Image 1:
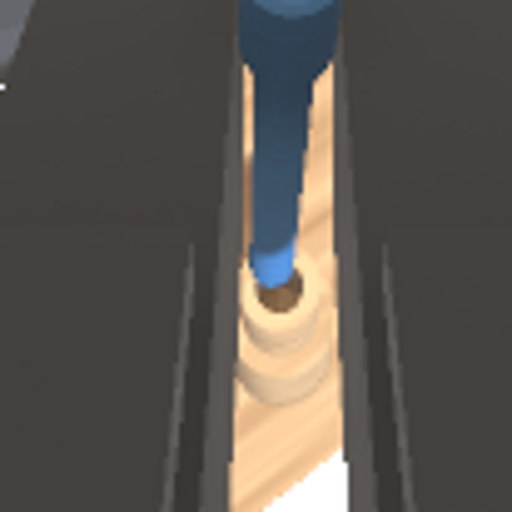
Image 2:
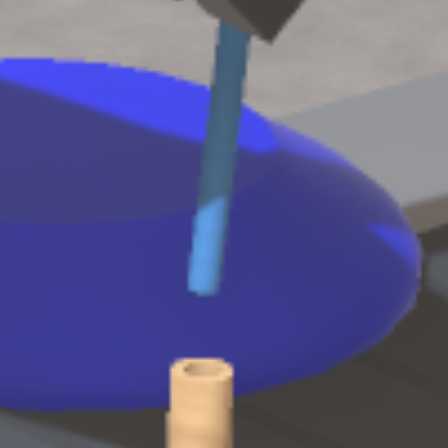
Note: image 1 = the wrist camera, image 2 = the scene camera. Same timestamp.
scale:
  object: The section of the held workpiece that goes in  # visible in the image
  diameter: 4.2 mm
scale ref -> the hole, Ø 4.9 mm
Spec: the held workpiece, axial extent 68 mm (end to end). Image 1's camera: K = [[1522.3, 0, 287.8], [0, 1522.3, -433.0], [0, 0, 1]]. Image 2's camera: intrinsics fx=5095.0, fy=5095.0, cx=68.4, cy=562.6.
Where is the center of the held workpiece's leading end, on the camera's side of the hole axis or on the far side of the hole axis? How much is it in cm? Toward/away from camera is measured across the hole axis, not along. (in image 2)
far side, 0.1 cm
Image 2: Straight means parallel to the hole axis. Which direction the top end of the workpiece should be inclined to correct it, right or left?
It should be inclined to the left.
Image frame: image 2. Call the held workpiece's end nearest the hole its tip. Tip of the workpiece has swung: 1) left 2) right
1
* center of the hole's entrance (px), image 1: (279, 286)
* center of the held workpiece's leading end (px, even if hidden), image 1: (271, 264)
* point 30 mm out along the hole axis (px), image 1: (277, 219)
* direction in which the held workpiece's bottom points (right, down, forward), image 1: [-0.03, 0.62, 0.78]
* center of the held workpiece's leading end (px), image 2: (203, 291)
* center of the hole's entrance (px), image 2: (202, 369)
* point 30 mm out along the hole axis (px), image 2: (212, 153)
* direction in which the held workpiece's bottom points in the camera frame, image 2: [-0.10, 0.90, 0.41]
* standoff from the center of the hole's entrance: 1.1 cm
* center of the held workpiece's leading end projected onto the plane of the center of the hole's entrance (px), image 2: (199, 368)
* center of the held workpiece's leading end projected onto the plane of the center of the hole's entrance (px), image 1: (272, 285)
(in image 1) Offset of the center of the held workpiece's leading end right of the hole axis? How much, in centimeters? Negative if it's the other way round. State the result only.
-0.1
